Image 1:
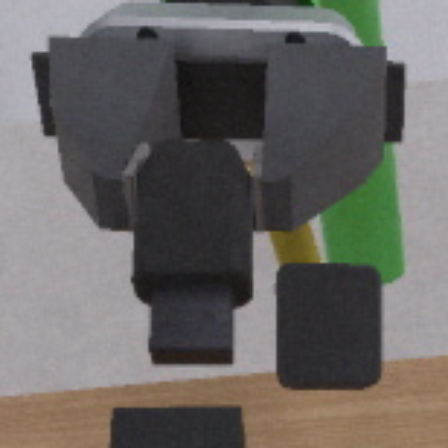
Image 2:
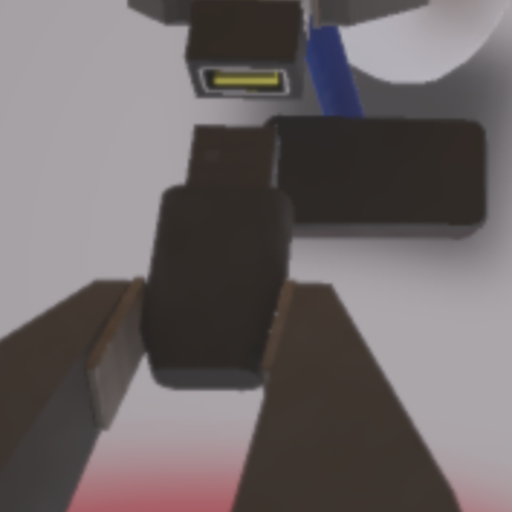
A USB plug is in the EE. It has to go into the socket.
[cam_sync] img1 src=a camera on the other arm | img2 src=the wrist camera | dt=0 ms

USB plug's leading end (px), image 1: [191, 358]
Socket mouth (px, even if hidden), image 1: [181, 422]
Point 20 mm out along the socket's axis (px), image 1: [185, 304]
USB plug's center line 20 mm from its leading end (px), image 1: [194, 249]
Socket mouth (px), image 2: [244, 81]
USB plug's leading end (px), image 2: [237, 133]
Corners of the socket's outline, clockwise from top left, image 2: [201, 69], [282, 71], [286, 92], [207, 90]
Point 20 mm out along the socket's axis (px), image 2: [231, 187]
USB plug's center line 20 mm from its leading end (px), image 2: [222, 251]
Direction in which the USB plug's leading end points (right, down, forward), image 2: [0.00, -0.88, 0.48]
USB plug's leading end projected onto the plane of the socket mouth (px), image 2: [246, 66]
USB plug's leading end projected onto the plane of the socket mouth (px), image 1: [189, 434]
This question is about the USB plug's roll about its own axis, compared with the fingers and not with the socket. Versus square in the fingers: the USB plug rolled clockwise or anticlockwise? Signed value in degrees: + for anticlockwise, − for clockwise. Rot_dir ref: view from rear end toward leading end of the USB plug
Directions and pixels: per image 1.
0
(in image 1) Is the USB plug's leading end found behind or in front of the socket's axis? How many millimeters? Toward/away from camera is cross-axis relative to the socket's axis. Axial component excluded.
3.3 mm behind
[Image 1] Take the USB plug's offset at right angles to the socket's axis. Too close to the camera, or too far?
Too far.
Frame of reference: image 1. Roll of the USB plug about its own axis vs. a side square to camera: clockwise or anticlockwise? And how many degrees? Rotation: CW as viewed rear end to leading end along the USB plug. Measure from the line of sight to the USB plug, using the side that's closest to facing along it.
7 deg clockwise
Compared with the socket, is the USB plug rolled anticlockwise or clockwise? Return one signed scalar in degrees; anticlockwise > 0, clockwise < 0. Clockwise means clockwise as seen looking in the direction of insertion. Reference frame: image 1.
0
